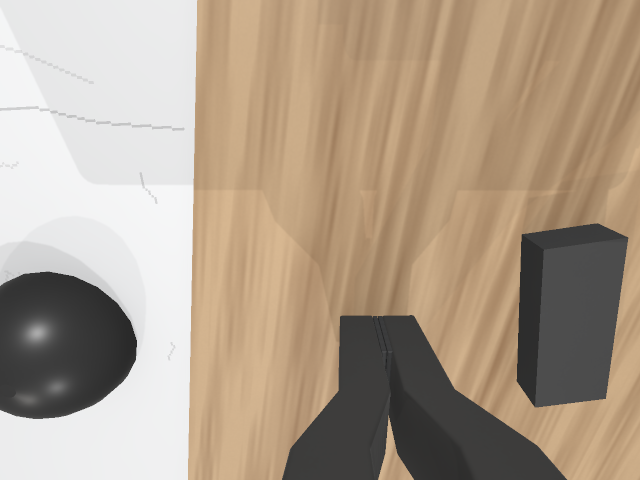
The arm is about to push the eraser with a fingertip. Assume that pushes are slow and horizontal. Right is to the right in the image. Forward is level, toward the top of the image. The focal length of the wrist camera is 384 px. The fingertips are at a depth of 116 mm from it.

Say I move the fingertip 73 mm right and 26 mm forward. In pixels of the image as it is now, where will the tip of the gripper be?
[639, 265]

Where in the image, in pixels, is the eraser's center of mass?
[564, 319]

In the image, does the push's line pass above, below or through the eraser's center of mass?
Above it

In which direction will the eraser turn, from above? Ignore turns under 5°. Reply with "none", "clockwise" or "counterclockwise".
clockwise
